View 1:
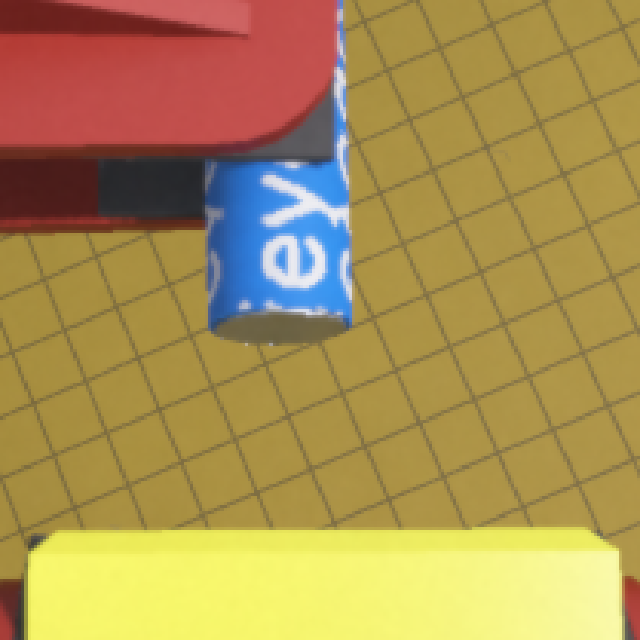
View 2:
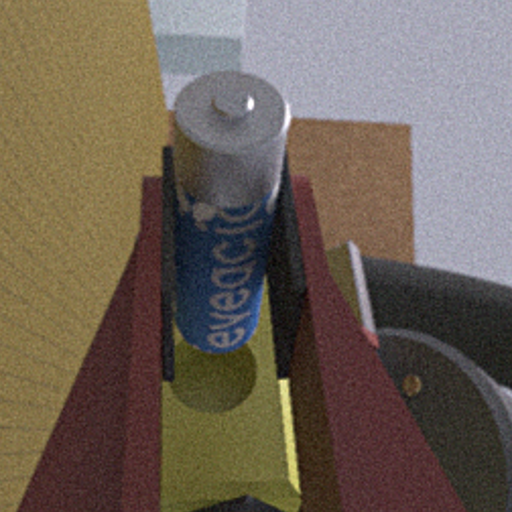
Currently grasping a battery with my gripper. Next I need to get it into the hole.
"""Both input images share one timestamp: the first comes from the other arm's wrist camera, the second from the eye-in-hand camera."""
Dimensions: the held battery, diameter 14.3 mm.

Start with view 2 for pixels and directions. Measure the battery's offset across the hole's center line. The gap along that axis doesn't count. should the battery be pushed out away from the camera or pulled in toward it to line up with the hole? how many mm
pushed out away from the camera, 0.7 mm
